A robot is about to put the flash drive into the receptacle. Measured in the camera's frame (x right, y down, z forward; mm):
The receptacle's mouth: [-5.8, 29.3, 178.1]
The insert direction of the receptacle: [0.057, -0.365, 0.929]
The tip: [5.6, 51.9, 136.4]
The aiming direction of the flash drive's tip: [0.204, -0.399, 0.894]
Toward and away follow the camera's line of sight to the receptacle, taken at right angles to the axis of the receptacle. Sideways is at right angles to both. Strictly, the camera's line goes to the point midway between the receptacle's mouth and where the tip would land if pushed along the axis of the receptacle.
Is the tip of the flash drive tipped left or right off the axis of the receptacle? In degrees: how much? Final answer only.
Right, 8°
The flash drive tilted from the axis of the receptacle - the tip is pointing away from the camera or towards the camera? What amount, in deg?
Towards, 3°
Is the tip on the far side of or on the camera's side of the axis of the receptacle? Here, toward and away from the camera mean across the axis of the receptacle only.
Far side
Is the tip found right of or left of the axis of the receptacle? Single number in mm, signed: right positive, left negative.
14.6
